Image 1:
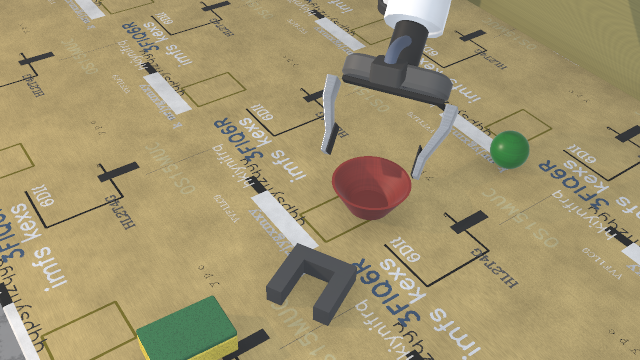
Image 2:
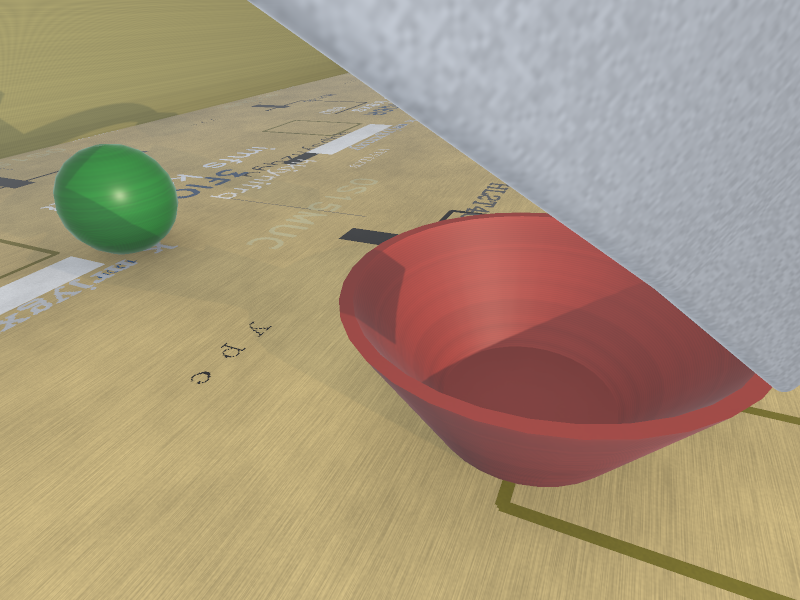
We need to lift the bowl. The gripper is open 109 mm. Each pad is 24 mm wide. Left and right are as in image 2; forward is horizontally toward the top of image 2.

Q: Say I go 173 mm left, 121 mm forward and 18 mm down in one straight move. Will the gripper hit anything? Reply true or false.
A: false
